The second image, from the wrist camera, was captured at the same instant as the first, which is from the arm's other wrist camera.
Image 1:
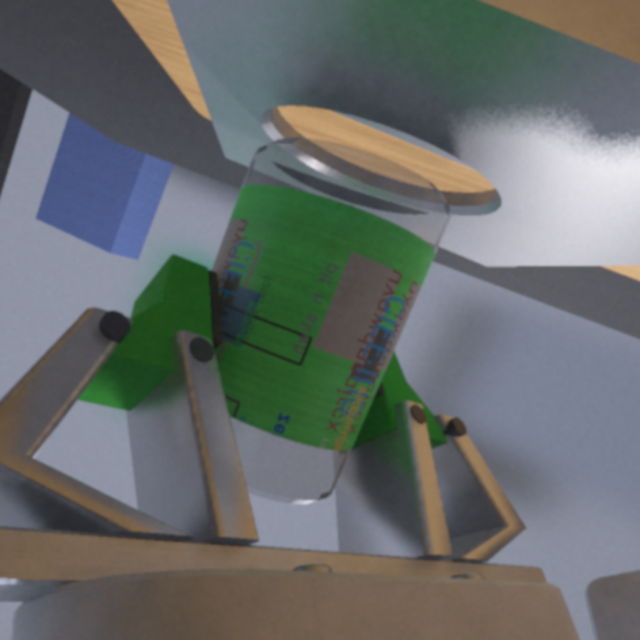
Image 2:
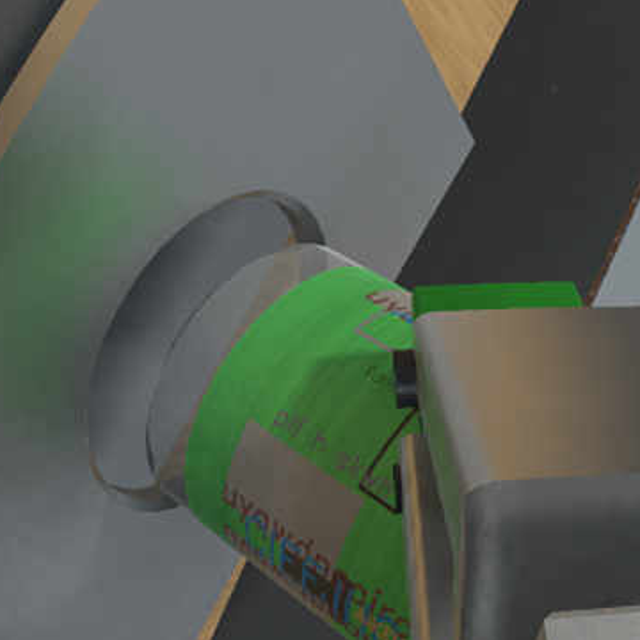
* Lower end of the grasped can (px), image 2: [250, 372]
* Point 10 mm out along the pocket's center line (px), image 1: [351, 213]
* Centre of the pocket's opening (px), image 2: [219, 358]
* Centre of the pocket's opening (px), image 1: [373, 166]
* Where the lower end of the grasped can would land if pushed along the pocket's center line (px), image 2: [230, 361]
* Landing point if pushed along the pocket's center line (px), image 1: [359, 161]
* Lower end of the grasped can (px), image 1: [351, 179]
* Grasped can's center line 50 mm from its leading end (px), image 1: [264, 400]

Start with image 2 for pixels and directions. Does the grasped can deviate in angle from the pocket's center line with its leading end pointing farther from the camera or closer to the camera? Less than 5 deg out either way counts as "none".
none
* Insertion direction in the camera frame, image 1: [0.38, -0.90, -0.21]

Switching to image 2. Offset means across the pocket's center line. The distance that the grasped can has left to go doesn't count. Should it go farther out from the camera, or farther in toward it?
Farther in toward the camera, 3 mm.

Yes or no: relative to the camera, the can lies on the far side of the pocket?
Yes
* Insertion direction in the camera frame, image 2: [-0.80, -0.49, 0.33]

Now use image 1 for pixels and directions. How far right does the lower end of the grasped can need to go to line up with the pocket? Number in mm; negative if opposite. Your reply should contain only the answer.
3

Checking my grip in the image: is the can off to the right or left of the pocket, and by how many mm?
Left, 3 mm
